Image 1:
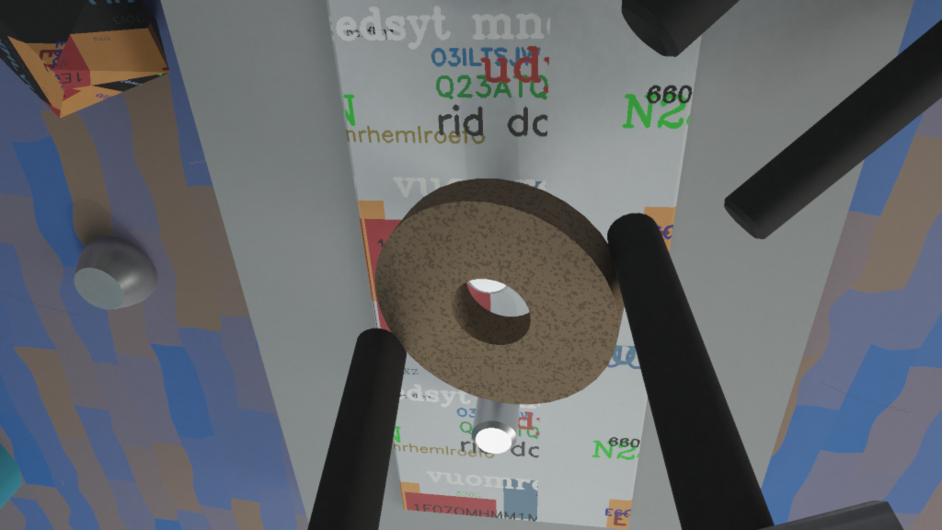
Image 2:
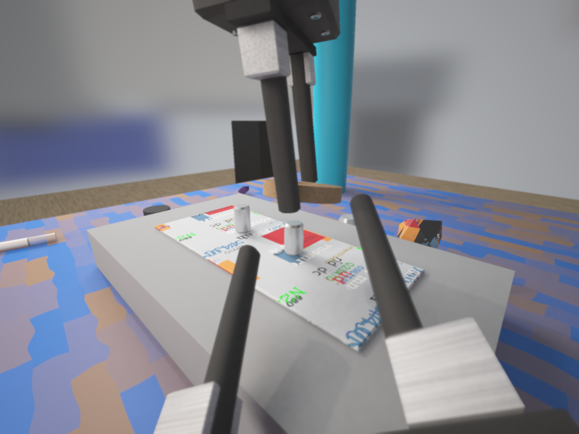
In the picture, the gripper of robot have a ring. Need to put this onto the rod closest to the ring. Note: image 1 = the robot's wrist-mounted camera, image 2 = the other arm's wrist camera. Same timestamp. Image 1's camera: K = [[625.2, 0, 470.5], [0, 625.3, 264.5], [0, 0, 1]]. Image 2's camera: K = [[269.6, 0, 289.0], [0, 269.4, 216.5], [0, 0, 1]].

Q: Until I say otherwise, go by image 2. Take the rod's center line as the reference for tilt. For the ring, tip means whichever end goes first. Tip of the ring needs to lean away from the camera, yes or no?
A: Yes
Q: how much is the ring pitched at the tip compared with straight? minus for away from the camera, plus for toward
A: +10.1°
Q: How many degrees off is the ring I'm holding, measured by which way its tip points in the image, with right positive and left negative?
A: -5.2°
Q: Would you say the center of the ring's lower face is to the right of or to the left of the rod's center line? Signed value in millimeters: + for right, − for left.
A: +5.1
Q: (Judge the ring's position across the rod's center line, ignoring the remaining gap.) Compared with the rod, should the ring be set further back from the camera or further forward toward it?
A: Further back
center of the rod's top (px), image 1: (488, 274)
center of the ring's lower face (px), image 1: (503, 285)
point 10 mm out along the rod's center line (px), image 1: (484, 296)
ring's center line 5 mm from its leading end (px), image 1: (496, 299)
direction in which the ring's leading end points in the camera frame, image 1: [0.31, -0.55, 0.77]
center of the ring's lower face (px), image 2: (301, 197)
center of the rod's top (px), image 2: (293, 222)
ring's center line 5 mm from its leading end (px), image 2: (302, 190)
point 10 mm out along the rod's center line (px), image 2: (293, 209)
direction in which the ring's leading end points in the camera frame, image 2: [-0.10, 0.98, 0.18]
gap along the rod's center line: 22.1 mm
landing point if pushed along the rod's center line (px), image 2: (301, 229)
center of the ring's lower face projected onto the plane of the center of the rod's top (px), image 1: (511, 234)
